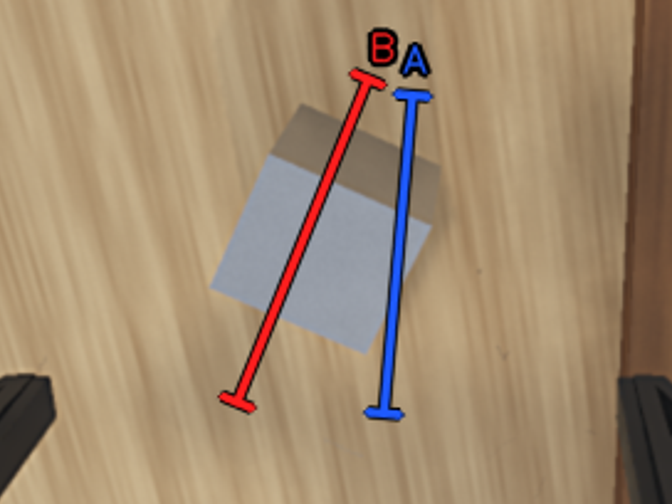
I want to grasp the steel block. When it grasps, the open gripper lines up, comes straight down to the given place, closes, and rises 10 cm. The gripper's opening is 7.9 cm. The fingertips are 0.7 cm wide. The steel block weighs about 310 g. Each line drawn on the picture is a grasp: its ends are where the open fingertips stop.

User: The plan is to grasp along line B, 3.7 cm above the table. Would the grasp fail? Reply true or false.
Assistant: true
